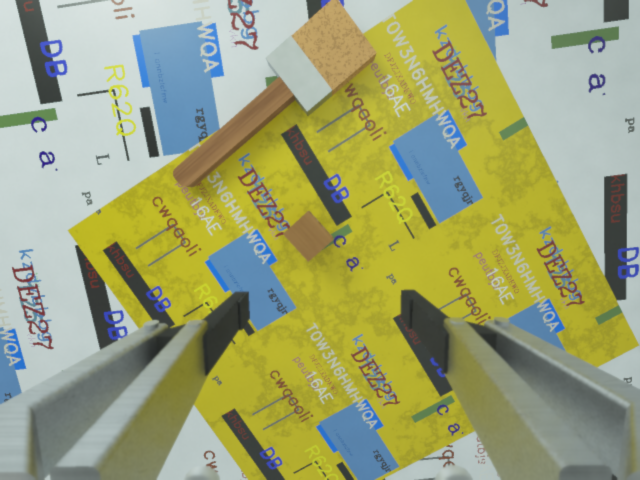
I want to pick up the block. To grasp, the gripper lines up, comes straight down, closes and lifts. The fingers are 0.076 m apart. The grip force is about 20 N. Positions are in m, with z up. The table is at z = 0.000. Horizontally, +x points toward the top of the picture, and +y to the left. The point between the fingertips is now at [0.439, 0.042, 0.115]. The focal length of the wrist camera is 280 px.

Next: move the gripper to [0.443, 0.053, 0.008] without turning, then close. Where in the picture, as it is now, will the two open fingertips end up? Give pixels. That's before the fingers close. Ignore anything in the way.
[269, 256] and [355, 255]

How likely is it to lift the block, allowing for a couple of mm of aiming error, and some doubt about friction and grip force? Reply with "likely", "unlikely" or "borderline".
unlikely

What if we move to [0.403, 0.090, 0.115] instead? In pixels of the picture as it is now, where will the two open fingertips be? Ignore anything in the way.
[160, 370] and [305, 369]

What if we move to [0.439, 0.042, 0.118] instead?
[248, 306] and [401, 305]

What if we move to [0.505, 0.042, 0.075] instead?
[263, 178] and [386, 176]

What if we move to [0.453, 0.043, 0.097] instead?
[256, 268] and [391, 266]
